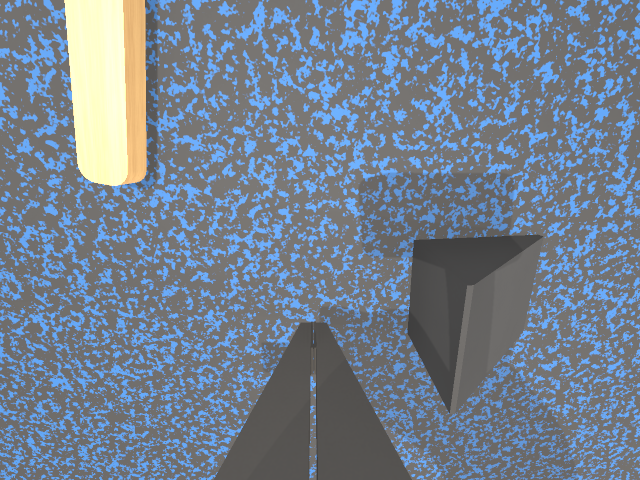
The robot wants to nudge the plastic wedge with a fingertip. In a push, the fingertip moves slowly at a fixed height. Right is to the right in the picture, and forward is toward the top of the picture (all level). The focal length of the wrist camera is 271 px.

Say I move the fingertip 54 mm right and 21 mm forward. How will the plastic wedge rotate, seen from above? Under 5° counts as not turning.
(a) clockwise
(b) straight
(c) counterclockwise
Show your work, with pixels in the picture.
The push goes from (313, 333) to (446, 287).
In the picture, it goes mostly right.
The center of mass is at (469, 304). Projected to the push's height, it's at (476, 310).
The push's line passes above the center of mass.
Pushing right, above the center of mass, turns it clockwise.
Answer: a

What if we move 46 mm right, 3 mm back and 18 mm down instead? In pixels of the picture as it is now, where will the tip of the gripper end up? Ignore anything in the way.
(407, 315)

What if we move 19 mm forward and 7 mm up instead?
(313, 303)

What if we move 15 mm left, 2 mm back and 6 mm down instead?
(280, 329)

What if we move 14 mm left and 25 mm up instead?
(272, 381)

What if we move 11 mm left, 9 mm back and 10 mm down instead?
(289, 337)
